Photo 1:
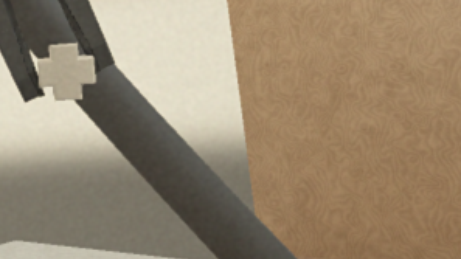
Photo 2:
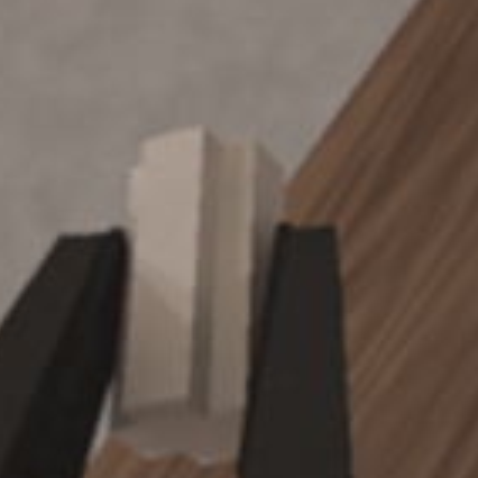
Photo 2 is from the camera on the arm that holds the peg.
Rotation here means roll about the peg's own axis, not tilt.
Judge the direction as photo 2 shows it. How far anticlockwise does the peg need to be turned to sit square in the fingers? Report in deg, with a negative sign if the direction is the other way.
-19
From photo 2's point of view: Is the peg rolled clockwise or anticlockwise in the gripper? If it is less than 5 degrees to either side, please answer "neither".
anticlockwise
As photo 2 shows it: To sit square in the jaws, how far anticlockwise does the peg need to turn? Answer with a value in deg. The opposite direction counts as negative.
-19
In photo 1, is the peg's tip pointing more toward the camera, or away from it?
toward
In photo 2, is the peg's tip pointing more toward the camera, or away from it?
away
